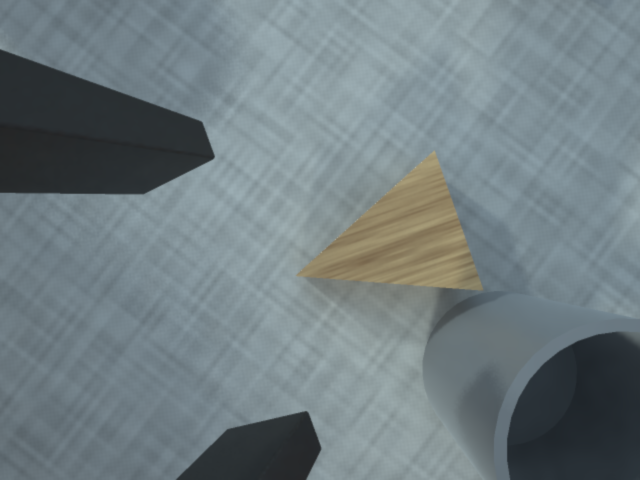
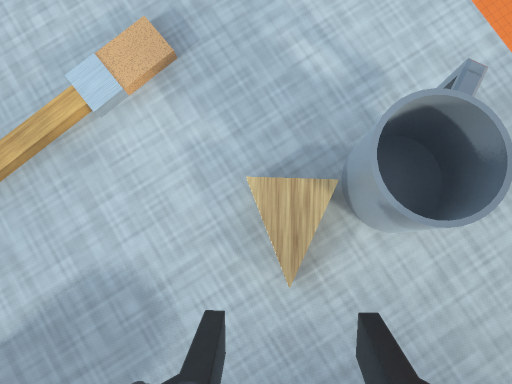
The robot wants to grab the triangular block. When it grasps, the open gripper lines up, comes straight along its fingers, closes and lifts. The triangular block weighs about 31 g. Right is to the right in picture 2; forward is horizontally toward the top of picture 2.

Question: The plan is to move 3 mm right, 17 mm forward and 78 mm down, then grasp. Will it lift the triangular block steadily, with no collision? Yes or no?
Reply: No
